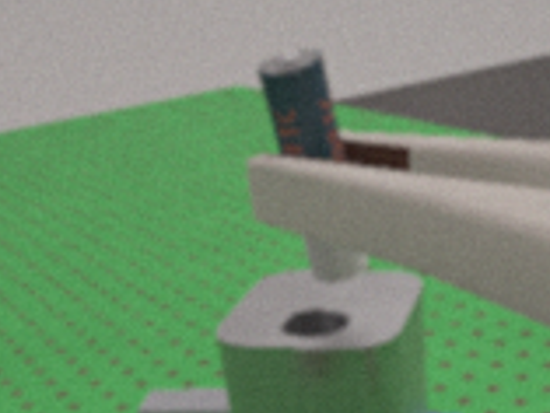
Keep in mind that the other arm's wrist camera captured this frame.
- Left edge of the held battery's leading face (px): (312, 274)
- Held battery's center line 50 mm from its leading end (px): (289, 60)
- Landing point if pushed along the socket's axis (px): (344, 308)
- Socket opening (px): (314, 322)
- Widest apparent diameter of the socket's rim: 68 px
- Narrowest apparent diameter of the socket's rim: 26 px
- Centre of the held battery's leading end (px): (340, 268)
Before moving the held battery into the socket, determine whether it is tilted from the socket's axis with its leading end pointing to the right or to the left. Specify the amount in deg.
Right, 8 deg
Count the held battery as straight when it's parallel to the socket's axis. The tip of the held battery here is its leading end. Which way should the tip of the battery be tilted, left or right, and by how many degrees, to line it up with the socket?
Left, 8 degrees
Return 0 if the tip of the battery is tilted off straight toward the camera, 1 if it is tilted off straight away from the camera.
1
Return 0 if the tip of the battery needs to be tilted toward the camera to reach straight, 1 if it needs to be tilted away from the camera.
0
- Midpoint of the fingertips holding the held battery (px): (291, 174)
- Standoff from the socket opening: 10 mm
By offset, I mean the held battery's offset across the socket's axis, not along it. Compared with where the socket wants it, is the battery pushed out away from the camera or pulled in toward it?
Pushed out
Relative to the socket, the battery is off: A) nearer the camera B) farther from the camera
B
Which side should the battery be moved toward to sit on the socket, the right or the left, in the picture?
left
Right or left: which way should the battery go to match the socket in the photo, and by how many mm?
Left, 8 mm
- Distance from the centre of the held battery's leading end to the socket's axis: 11 mm
